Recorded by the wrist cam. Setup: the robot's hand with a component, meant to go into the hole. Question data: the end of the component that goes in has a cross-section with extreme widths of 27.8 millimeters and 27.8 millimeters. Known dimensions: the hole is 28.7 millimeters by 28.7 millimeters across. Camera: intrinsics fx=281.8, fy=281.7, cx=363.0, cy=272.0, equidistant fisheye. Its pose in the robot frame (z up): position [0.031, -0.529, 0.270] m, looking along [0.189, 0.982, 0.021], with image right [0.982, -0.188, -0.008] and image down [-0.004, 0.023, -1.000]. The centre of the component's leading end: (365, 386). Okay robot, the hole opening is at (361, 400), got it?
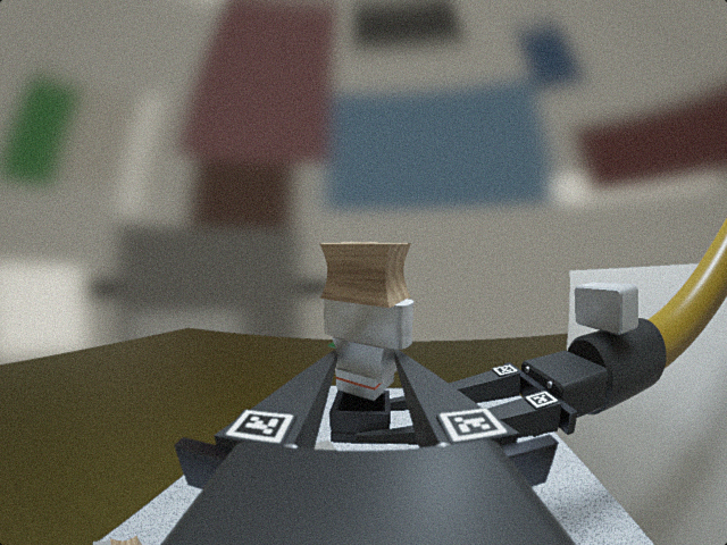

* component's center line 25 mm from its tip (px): (365, 352)

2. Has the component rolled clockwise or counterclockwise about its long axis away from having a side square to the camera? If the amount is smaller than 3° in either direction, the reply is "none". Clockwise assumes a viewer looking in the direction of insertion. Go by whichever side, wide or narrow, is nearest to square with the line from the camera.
clockwise

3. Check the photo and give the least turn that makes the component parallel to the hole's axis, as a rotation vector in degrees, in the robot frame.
[-7, 1, 0]

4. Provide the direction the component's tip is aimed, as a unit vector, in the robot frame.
[0.02, 0.14, -0.99]

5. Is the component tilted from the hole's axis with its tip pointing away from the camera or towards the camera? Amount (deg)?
7° away

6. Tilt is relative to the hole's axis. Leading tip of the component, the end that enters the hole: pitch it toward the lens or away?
Toward the lens
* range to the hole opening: 19.2 cm
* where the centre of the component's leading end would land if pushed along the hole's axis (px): (365, 398)

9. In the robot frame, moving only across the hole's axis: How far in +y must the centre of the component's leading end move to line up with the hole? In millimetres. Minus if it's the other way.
-3.8
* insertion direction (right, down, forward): [0.01, 1.00, 0.00]
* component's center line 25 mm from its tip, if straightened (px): (365, 351)
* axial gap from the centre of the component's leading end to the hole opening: 8.8 mm
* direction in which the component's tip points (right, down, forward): [0.00, 0.99, 0.12]

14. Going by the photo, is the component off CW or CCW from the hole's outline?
It's off 27° CW.

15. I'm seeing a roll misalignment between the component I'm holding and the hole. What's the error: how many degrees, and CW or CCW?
27° CW

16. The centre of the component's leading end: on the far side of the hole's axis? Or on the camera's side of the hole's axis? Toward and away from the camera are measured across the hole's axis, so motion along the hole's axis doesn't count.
far side

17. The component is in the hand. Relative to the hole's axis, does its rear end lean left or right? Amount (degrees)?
0°
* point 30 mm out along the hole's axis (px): (361, 358)

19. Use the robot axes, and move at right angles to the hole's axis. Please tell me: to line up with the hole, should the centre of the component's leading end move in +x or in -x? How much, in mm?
3.6 mm -x

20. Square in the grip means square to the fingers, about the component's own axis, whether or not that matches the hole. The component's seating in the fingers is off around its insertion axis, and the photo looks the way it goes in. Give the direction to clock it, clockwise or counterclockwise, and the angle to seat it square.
counterclockwise, 30°

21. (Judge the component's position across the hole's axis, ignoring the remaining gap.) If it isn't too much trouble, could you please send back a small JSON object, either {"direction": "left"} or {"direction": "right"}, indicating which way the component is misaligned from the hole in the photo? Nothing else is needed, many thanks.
{"direction": "right"}

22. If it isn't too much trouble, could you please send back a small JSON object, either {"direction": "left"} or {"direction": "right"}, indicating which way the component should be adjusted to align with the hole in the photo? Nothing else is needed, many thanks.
{"direction": "left"}
